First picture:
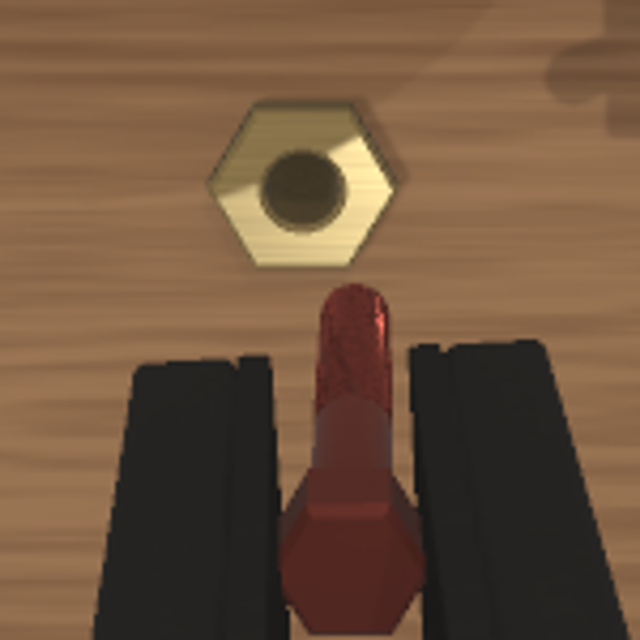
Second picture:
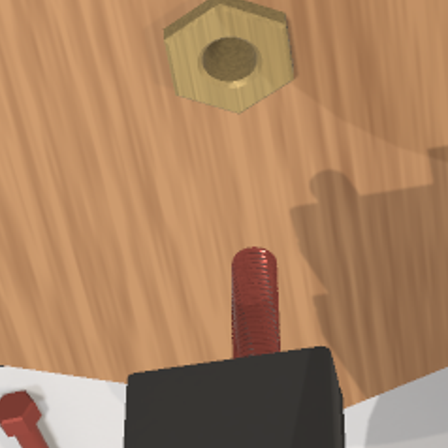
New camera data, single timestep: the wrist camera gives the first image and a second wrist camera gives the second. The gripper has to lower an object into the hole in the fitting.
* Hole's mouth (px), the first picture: (302, 191)
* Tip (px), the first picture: (355, 315)
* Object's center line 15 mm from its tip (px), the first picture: (352, 437)
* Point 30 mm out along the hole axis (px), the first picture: (313, 373)
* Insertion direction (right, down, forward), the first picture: [-0.02, -0.22, 0.98]
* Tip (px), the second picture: (254, 263)
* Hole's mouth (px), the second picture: (229, 62)
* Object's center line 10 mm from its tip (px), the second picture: (256, 344)
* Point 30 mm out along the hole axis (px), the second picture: (240, 290)
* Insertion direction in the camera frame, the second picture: [-0.03, -0.73, 0.68]
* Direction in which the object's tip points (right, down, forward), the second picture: [-0.01, -0.70, 0.71]
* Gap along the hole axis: 24.4 mm
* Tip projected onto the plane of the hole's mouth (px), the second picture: (244, 82)
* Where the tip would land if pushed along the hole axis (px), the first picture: (339, 177)
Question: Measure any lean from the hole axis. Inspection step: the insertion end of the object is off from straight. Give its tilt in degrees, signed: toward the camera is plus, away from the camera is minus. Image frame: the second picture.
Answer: -3°
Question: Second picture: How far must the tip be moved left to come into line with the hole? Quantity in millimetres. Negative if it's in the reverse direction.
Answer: 1.2
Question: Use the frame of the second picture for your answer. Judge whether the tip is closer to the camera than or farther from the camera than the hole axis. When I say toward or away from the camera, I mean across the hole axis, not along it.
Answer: Farther
